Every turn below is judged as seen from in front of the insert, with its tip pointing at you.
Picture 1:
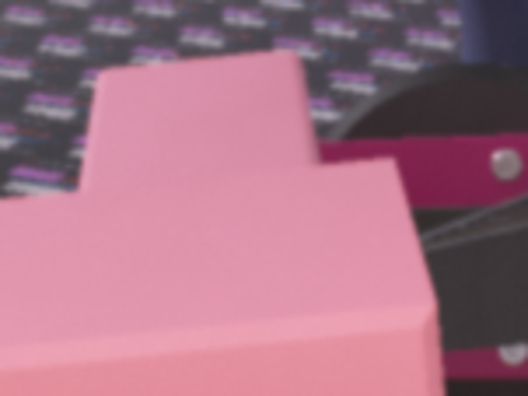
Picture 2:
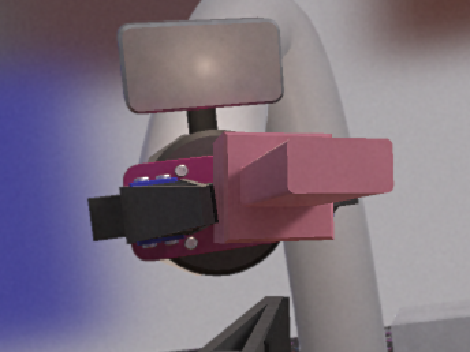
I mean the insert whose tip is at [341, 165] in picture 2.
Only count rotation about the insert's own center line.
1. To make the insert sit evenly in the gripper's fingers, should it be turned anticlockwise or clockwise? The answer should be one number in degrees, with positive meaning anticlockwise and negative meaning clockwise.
+7

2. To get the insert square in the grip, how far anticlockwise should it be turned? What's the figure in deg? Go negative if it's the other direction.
+7
